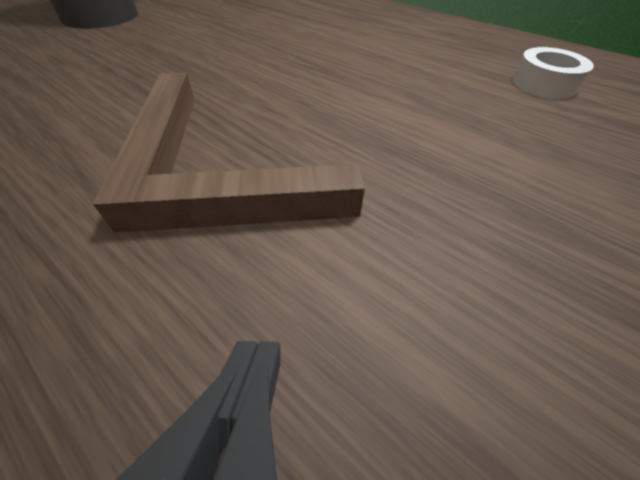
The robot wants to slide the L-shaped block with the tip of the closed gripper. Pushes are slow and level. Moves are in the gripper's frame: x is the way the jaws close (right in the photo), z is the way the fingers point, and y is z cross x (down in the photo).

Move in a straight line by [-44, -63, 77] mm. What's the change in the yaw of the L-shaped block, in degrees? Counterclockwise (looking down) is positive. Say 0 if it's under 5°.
0

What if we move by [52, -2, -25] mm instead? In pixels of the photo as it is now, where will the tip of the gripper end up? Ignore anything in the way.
[453, 409]

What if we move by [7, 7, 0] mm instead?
[280, 373]

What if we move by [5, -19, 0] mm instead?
[272, 297]

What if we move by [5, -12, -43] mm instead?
[238, 427]
